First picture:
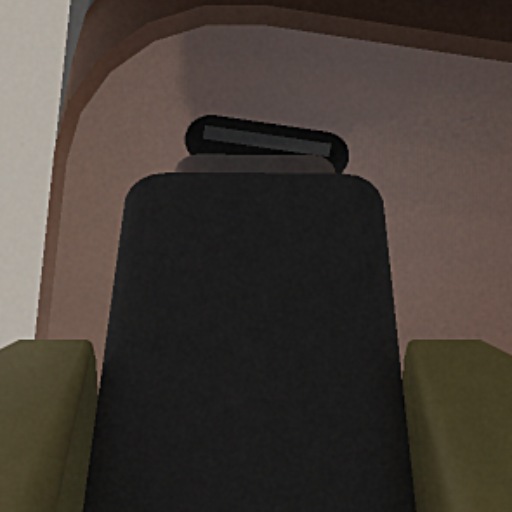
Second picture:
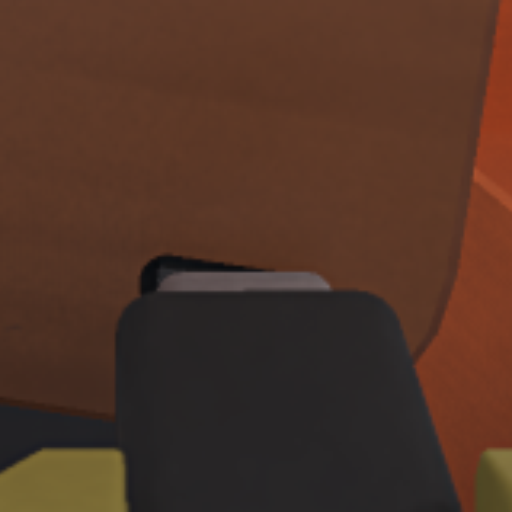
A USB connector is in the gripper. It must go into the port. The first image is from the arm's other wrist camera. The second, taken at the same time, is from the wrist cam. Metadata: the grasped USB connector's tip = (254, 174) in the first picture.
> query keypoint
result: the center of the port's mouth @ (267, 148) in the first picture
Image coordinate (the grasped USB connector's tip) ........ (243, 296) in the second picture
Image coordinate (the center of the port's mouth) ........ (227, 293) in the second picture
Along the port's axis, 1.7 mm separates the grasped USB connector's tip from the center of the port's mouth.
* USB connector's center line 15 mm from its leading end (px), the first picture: (252, 329)
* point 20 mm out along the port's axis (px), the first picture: (268, 356)
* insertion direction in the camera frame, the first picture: [0.00, -0.59, 0.81]
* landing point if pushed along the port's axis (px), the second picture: (240, 279)
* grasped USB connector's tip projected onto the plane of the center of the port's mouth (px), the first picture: (255, 159)
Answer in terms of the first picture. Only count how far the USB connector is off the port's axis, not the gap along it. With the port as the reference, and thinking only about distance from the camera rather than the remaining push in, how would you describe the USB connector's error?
Further from the camera than the target
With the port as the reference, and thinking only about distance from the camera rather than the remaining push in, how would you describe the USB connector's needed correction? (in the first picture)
Closer to the camera
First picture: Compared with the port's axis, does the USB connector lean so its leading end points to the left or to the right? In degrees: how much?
0 degrees
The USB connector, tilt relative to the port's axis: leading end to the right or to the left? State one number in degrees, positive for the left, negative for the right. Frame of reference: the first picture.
0
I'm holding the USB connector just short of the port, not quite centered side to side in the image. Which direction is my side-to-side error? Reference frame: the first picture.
Leftward.
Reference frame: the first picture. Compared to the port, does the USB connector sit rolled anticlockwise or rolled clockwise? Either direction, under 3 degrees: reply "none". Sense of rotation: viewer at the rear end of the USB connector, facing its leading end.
anticlockwise
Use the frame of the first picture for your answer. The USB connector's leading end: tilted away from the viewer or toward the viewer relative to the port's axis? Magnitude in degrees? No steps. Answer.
0 degrees
